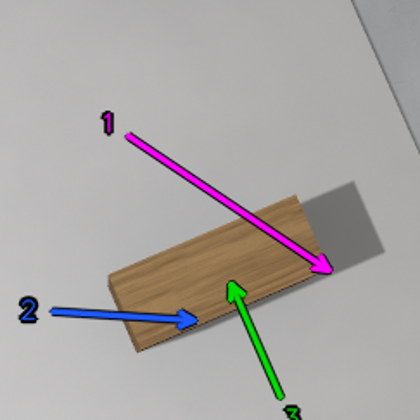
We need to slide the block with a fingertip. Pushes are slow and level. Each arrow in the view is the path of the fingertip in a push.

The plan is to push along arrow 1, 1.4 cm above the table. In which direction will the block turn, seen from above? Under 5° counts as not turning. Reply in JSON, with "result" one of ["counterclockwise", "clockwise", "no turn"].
{"result": "clockwise"}
